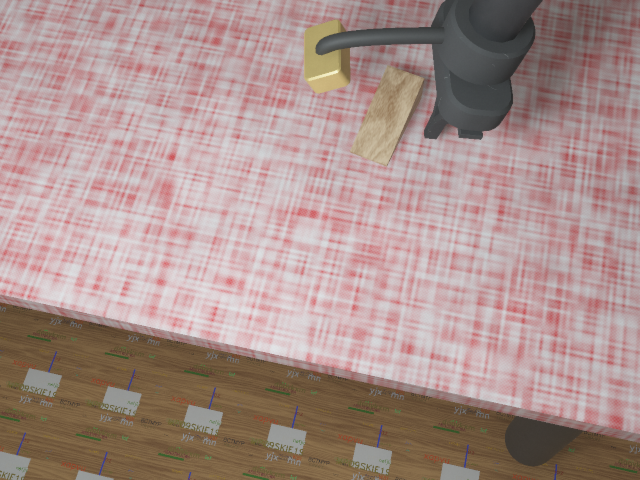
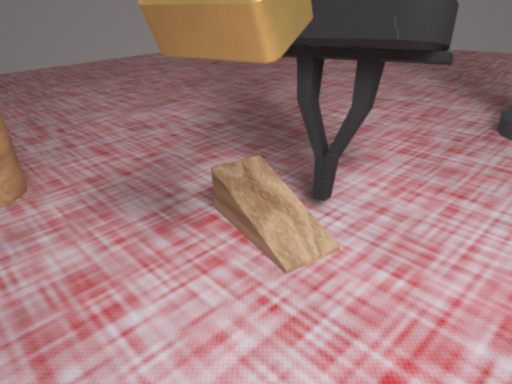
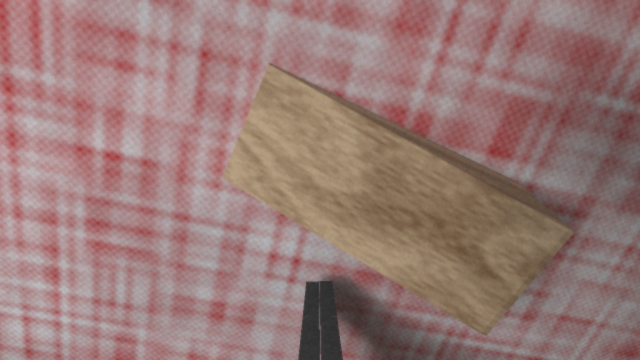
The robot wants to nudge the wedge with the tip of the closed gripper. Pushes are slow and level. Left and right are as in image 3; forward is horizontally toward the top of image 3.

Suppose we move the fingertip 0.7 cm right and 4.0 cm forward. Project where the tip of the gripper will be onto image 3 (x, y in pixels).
(339, 192)

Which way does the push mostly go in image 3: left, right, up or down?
up

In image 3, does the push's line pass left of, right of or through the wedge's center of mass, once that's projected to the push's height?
Left of it

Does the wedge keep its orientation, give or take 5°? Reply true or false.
false
